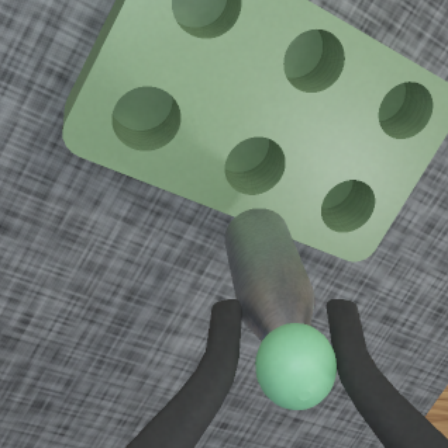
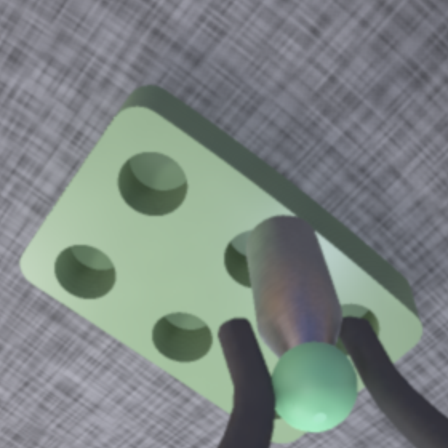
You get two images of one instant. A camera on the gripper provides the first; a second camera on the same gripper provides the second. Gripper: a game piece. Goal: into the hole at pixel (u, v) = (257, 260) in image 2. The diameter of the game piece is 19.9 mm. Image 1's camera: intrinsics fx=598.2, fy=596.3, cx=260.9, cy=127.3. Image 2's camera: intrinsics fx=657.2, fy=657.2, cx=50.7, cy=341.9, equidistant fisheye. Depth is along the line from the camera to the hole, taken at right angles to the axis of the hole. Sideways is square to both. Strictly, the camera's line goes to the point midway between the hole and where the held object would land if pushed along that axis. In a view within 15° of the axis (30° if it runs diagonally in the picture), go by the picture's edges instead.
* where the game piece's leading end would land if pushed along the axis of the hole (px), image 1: [242, 209]
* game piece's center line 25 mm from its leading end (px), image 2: [295, 299]
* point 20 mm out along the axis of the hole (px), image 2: [255, 295]
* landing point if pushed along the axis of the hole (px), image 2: [281, 217]
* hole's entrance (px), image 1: [255, 166]
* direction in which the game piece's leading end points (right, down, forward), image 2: [0.17, -0.61, 0.78]
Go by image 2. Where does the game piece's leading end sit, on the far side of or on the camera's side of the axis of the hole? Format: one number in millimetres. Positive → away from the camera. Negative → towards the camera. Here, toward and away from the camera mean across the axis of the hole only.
-14
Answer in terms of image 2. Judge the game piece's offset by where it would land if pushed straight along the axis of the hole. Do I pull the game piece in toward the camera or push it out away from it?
Push it out away from the camera, 14 mm.
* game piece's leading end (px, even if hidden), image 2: [282, 247]
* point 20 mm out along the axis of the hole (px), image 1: [273, 192]
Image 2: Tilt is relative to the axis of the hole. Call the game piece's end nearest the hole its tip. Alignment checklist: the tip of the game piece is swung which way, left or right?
left
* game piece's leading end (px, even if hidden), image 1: [256, 236]
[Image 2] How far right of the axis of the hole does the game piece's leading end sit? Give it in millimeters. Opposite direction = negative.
7
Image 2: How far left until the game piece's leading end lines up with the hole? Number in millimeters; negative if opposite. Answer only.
7
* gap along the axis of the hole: 18 mm
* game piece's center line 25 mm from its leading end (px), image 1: [270, 283]
